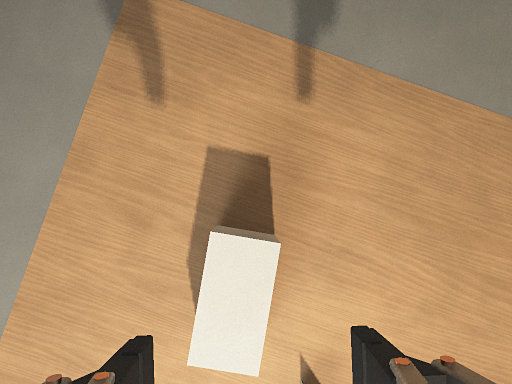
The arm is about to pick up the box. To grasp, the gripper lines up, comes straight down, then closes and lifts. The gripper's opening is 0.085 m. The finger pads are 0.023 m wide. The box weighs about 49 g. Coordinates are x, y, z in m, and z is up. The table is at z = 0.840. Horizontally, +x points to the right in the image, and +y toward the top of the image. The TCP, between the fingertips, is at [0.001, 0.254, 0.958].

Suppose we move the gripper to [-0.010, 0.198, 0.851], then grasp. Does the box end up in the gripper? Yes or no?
No

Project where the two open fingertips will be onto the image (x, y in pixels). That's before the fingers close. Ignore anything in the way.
[179, 367] and [291, 362]

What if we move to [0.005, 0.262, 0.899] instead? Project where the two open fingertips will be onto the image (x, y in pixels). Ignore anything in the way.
[188, 302] and [326, 296]

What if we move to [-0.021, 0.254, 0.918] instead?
[134, 328] and [288, 321]

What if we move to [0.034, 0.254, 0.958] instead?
[230, 364] and [425, 355]
